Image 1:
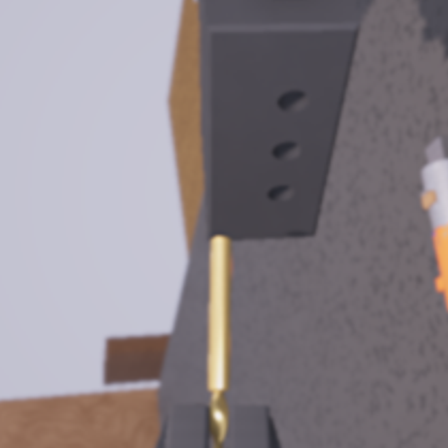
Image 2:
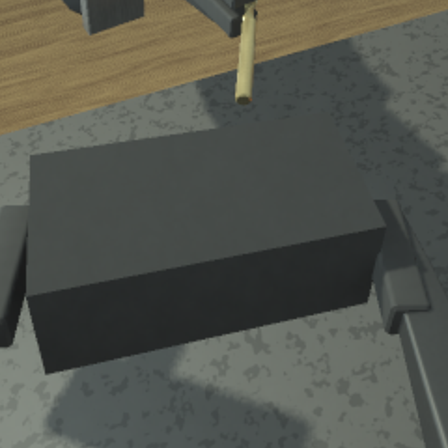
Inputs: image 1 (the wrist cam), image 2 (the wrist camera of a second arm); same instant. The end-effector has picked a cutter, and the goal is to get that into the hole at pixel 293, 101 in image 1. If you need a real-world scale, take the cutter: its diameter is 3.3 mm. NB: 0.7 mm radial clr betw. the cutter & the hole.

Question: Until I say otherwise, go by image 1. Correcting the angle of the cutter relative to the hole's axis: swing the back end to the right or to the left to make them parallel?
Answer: right
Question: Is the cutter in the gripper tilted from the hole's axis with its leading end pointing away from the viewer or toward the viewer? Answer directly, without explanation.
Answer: toward
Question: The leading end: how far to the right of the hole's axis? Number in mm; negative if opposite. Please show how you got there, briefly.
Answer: Leading end at (221,238), hole at (293,101)
Gap along the axis ≈ 7.9 mm
Pushed straight in, it lands at (218,200)
Its miss has a component of 84.2 px to the left
Scale that way ≈ 6.24 px/mm
Offset = 84.2 / 6.24 = 13.5 mm
=> -13.5
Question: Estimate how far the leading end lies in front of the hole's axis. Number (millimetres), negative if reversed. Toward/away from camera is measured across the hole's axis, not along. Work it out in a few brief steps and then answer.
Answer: Image 1: leading end at (221,238), hole at (293,101)
Image 2: leading end at (243,100), hole at (122,189)
Let g be the gap along the axis, d the offset away from image 1's camera, and s the offset to the right in image 1
s ≈ -13.5 mm
In image 1 it looks 20.5 mm out along the axis: 0.75 g + 0.66 d + 0.05 s = 20.5
In image 2 it looks 24.8 mm across the axis (right is positive): 0.99 d - 0.13 s = 24.8
Solving: g = 7.7 mm, d = 23.3 mm
=> -23.3
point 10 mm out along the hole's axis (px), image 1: (301,154)
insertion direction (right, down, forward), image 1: [-0.11, -0.81, 0.57]
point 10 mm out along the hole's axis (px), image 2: (117,150)
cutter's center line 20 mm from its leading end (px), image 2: (248,35)
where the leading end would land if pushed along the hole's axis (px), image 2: (253,128)
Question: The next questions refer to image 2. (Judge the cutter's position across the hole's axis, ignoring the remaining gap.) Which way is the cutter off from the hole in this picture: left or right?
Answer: right
